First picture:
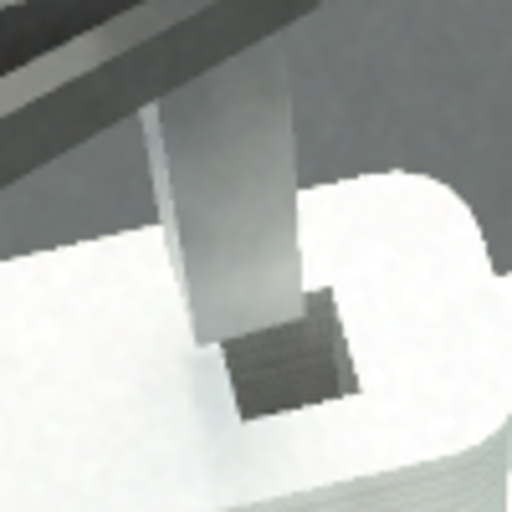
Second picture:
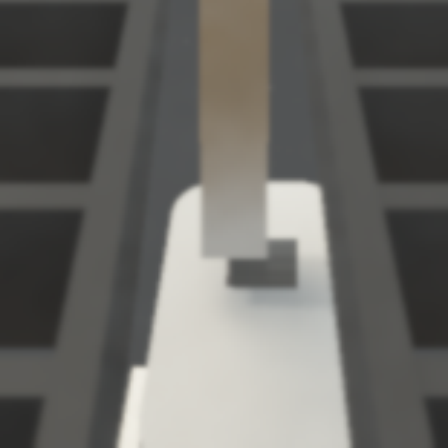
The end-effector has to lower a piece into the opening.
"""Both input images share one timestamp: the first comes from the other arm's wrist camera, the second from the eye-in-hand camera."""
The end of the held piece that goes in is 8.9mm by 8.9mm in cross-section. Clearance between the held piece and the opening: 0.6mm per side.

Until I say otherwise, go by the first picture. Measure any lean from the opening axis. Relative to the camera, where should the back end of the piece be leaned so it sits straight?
Away from the camera

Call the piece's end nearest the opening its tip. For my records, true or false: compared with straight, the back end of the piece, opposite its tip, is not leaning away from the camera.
True

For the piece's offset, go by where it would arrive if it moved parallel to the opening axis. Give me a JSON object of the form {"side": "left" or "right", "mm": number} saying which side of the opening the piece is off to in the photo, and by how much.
{"side": "left", "mm": 4}

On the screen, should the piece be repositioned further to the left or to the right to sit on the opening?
It should be repositioned further to the right.

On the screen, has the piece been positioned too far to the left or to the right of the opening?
It has been positioned too far to the left.

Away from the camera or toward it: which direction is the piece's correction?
Toward the camera.
